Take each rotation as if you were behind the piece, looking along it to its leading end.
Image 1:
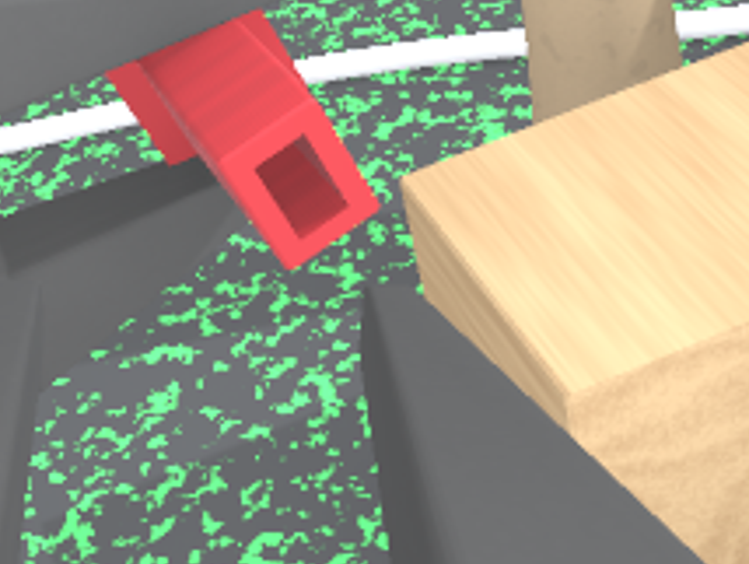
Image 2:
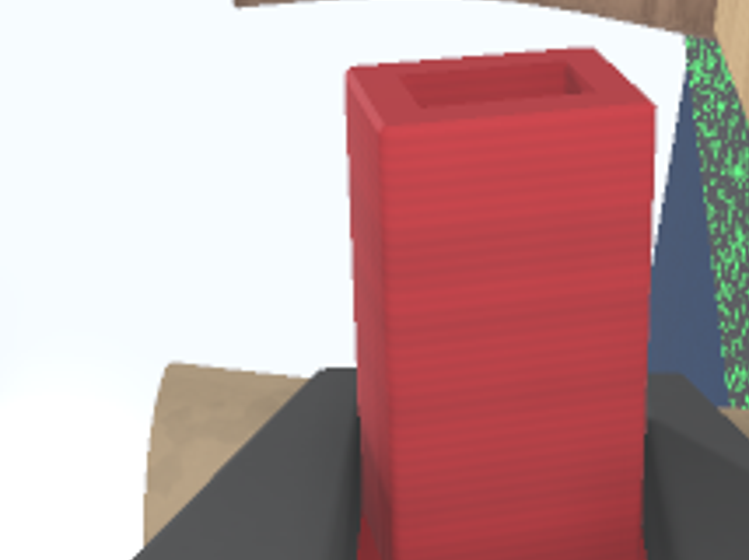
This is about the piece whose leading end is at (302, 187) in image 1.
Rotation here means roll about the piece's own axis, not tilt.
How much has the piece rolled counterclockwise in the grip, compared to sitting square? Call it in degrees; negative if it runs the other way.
-14
